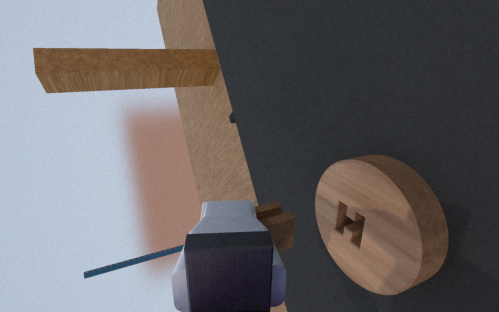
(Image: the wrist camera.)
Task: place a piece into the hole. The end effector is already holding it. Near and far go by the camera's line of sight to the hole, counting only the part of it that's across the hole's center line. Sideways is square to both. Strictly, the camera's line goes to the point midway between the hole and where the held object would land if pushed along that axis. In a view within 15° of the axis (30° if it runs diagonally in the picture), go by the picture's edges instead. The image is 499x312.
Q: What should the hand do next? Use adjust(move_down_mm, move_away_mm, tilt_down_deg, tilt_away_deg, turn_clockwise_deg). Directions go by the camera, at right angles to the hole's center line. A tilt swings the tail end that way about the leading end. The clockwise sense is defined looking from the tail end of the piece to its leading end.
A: adjust(9.8, -12.7, 0, -1, 0)
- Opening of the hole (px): (348, 223)
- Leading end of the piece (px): (284, 223)
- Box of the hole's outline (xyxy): [334, 202, 364, 246]
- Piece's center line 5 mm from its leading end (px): (276, 225)
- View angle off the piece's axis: 63°
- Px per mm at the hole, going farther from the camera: 1.2
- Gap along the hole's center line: 30 mm
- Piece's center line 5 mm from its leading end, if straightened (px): (276, 225)
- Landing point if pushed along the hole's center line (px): (328, 211)
